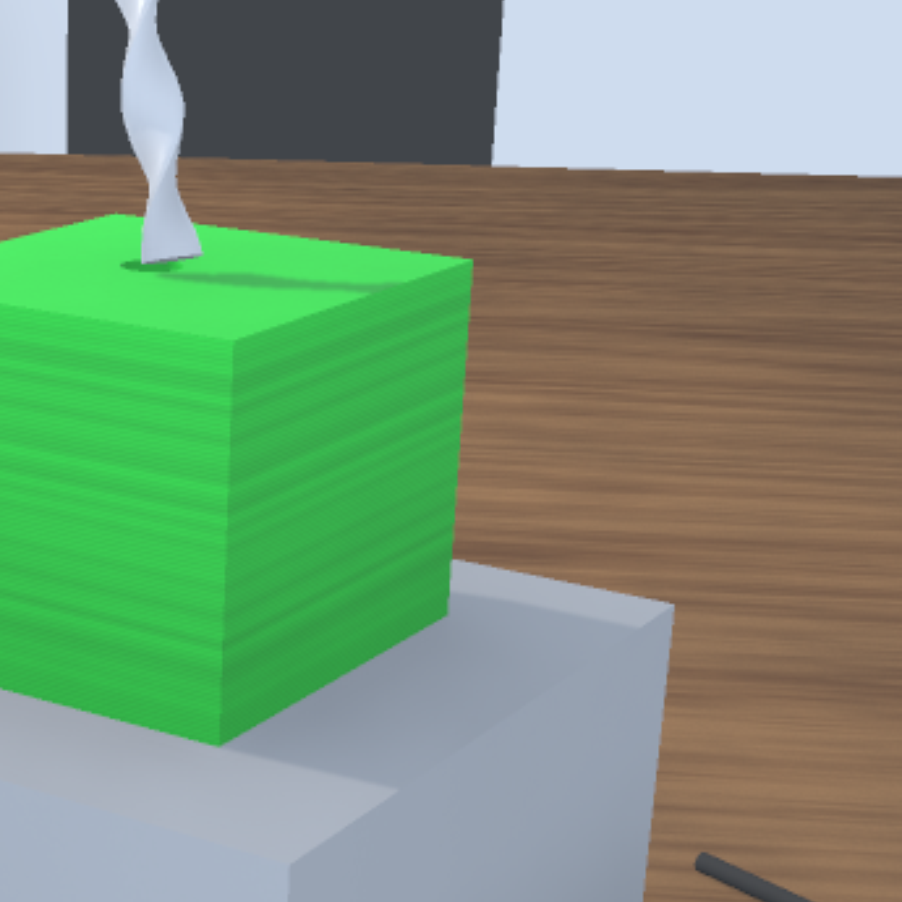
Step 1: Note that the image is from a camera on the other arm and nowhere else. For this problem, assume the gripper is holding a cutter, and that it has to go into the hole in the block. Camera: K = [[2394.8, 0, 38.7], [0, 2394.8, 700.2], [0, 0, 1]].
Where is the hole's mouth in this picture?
[152, 265]
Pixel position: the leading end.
[172, 259]
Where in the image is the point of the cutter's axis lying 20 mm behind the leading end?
[151, 100]
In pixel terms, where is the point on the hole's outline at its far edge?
[152, 259]
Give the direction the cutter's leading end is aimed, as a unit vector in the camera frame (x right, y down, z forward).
[0.13, 0.99, 0.03]
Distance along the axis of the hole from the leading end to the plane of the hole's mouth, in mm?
1.9 mm
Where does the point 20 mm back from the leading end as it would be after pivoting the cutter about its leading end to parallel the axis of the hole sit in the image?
[176, 96]
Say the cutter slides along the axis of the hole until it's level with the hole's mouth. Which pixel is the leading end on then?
[172, 274]
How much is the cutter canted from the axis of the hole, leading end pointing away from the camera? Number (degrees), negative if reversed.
-19
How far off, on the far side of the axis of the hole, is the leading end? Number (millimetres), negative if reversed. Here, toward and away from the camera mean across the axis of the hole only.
-5.4
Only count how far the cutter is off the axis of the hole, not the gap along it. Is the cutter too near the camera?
Yes
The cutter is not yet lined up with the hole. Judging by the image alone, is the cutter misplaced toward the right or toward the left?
Toward the right
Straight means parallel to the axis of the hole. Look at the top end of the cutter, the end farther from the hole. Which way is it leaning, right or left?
Left
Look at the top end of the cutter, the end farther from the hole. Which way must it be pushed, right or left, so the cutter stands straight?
Right
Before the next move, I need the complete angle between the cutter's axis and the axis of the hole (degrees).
21 deg
